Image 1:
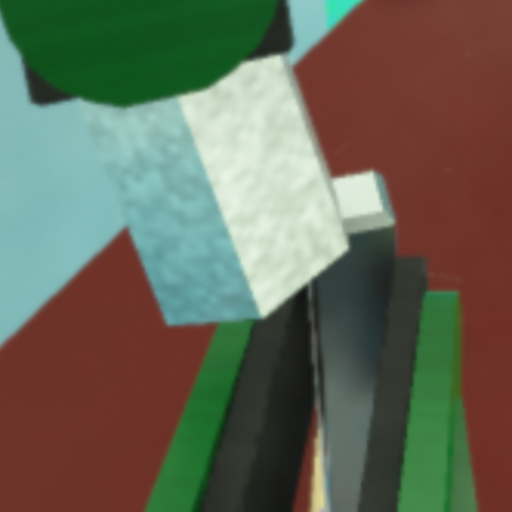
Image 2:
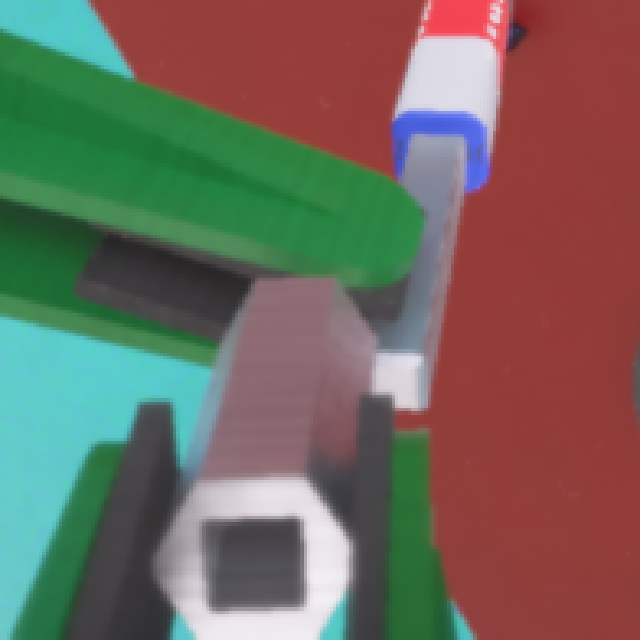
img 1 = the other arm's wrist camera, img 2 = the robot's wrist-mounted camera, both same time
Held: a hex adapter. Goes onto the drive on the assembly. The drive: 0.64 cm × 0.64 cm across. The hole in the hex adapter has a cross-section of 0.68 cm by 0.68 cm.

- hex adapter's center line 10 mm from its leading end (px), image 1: (210, 129)
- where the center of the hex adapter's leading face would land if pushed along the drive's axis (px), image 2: (304, 323)
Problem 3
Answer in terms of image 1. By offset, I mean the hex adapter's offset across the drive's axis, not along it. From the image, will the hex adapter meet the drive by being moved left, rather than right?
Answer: No
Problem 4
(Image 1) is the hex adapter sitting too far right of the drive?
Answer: no
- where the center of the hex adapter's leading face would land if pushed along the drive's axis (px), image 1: (261, 284)
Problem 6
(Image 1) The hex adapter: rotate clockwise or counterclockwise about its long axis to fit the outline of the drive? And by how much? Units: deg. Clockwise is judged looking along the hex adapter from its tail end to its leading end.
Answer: 0 degrees
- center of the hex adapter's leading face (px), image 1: (259, 260)
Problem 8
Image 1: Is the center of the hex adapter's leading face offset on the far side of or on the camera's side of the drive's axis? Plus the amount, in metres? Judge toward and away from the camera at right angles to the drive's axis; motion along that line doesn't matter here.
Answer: camera's side, 0.0078 m
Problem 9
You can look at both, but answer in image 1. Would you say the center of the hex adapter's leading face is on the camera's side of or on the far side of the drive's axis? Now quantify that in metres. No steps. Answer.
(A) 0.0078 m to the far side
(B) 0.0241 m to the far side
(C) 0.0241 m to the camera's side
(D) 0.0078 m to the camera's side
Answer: D
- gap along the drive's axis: 0.0019 m
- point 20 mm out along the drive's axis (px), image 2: (346, 599)
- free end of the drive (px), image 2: (390, 387)
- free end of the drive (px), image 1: (346, 196)
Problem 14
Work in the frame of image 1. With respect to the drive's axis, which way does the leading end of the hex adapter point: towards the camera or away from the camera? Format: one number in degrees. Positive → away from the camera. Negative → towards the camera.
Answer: -8
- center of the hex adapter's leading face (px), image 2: (299, 340)
